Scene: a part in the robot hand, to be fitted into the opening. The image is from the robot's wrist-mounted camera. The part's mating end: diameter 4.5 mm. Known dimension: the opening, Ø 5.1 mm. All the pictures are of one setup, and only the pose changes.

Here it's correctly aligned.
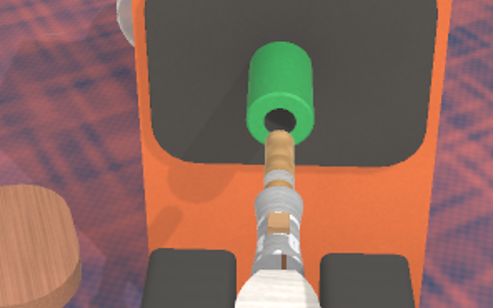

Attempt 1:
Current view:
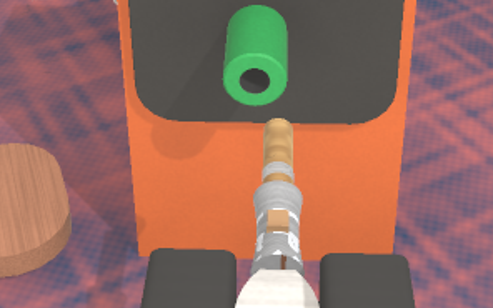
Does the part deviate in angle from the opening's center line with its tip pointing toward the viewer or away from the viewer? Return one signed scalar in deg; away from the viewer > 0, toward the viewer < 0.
-3

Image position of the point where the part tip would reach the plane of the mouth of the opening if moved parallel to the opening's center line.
[278, 72]

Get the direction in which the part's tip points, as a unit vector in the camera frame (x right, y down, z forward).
[0.04, -0.54, 0.84]

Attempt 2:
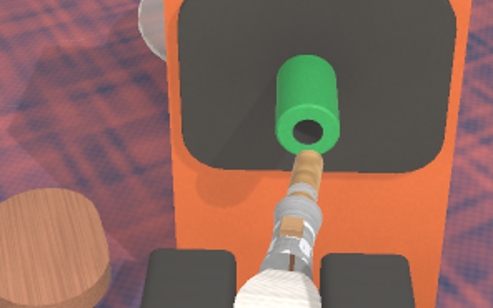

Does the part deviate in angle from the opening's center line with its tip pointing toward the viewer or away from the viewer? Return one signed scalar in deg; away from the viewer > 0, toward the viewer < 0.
7

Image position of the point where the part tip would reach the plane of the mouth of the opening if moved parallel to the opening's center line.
[307, 116]

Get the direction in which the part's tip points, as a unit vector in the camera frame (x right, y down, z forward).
[0.18, -0.36, 0.91]

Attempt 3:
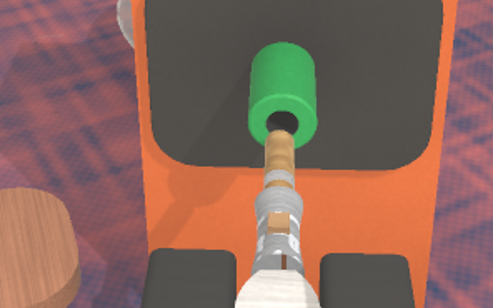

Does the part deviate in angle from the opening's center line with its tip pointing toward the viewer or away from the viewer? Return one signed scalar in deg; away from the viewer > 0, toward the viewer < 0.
0

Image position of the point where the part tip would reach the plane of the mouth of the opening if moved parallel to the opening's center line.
[279, 131]

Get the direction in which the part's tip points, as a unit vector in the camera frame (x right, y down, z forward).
[0.05, -0.47, 0.88]

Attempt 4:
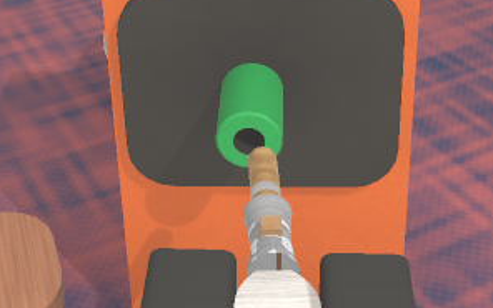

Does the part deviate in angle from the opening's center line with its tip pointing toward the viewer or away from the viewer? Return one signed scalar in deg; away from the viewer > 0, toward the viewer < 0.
4

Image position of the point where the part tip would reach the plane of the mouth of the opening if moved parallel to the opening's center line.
[263, 138]

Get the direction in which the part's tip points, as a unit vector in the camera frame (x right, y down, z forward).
[-0.02, -0.38, 0.93]

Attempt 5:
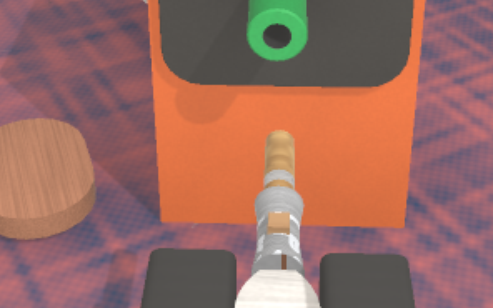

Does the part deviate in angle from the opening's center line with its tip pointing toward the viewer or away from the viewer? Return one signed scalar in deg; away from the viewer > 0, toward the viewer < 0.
0

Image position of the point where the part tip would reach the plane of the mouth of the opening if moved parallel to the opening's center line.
[281, 49]

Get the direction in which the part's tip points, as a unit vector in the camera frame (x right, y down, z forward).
[0.05, -0.47, 0.88]

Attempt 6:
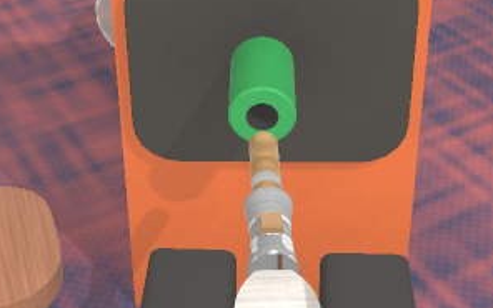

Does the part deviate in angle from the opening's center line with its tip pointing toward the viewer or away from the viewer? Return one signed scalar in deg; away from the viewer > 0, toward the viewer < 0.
0

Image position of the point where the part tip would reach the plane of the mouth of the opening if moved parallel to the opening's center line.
[262, 125]

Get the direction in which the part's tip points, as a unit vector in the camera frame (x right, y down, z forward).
[-0.02, -0.46, 0.89]

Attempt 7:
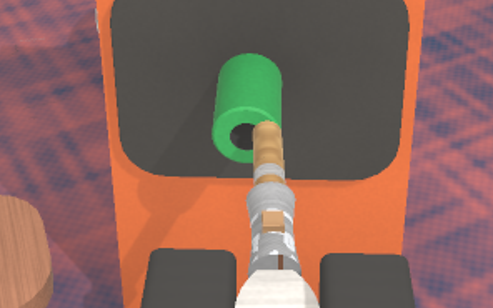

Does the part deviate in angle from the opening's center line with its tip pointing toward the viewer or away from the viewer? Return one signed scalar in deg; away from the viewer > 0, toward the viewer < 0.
-3

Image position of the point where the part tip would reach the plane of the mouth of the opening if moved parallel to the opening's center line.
[267, 127]

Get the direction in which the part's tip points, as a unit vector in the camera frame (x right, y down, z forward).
[0.00, -0.53, 0.85]
